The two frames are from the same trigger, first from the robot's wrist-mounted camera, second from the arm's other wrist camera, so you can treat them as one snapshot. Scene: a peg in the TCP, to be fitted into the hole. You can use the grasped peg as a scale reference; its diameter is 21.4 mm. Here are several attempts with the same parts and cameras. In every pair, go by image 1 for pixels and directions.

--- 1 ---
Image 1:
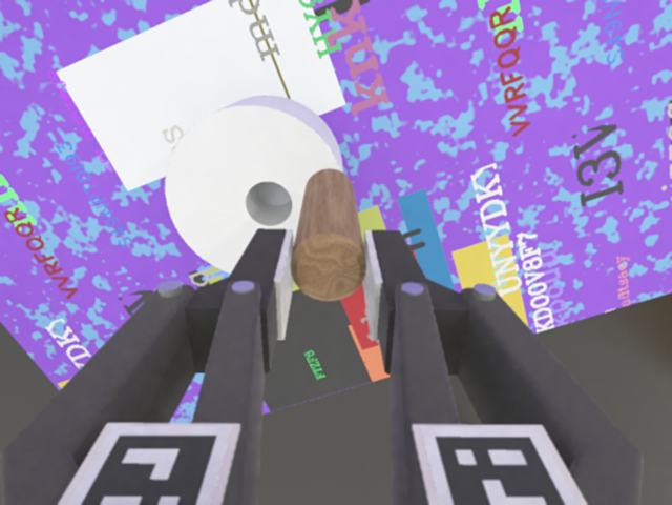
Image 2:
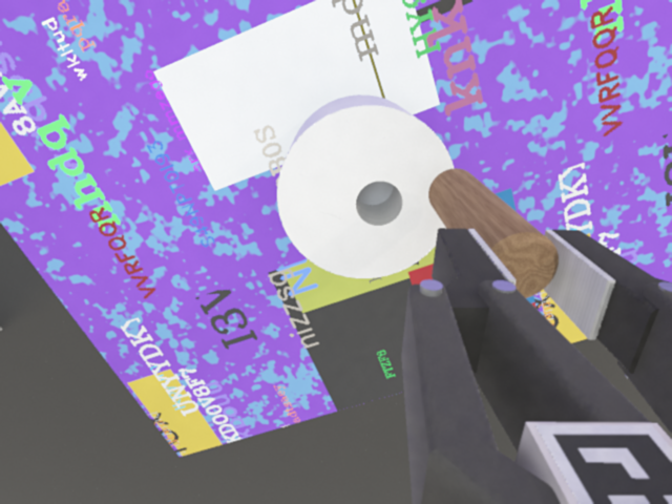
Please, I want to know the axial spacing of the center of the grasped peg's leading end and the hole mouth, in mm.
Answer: 17.5 mm

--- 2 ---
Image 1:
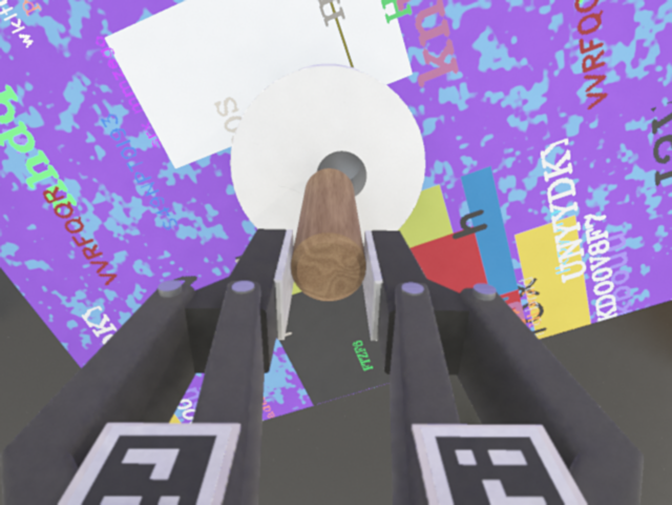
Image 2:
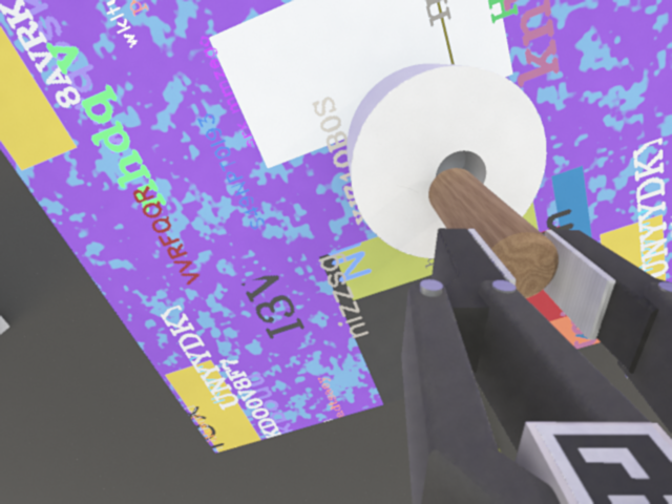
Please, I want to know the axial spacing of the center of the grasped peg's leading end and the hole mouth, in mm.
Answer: 7.5 mm

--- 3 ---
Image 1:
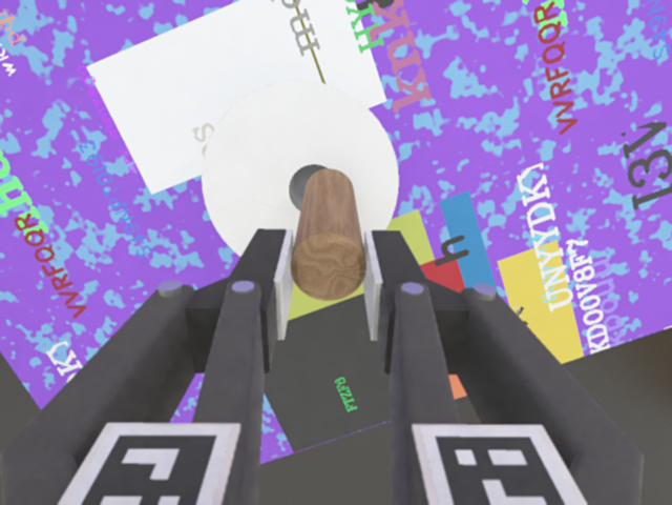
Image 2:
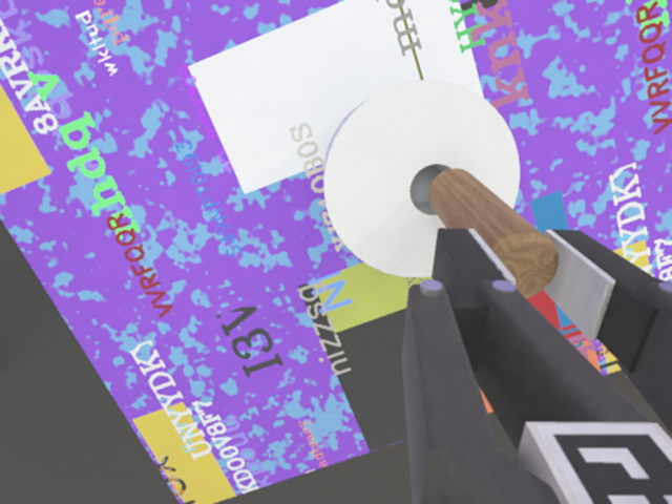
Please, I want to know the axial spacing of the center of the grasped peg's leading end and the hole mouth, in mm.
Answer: 2.5 mm

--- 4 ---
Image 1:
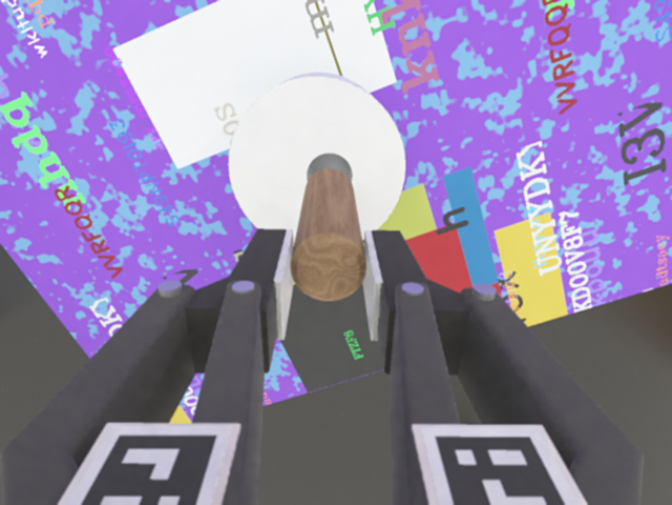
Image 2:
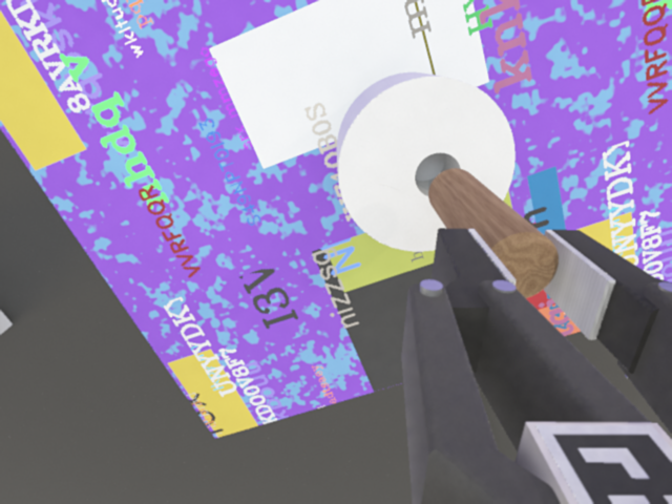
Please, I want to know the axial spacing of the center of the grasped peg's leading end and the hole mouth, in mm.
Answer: 26.4 mm
